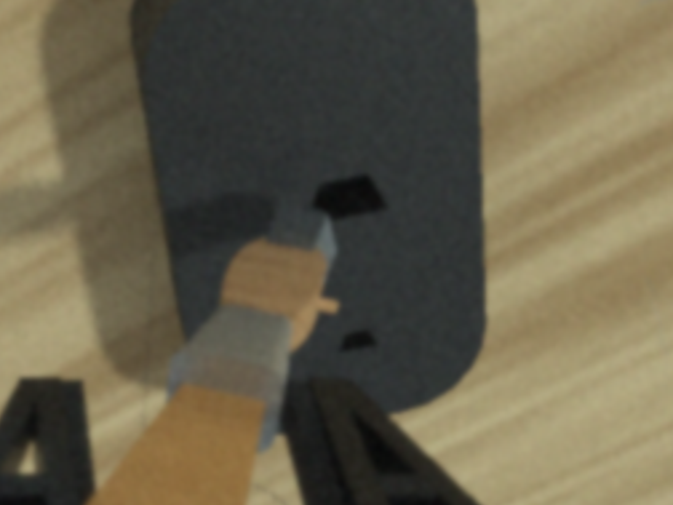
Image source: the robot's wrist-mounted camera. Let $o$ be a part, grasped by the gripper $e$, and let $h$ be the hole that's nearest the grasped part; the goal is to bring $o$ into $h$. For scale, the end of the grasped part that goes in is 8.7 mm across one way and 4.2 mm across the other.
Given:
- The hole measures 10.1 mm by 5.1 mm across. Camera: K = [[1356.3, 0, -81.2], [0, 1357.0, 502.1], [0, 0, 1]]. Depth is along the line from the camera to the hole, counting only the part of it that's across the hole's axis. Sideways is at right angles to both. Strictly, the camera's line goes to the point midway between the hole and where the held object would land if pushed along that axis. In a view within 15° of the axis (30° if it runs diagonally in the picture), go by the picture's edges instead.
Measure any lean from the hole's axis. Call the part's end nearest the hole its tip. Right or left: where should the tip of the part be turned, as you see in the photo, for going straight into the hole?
left
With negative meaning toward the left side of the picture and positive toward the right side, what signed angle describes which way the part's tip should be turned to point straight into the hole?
-21°
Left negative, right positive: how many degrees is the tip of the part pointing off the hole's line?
21°
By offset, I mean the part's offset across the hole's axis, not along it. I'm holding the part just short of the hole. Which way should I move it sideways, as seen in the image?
Right.
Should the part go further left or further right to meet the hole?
right
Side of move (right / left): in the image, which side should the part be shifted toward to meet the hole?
Right
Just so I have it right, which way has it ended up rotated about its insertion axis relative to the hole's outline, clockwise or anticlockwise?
Clockwise
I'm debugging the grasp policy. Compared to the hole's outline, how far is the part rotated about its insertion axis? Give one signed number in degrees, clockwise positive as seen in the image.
15°
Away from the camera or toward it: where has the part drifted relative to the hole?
Toward it
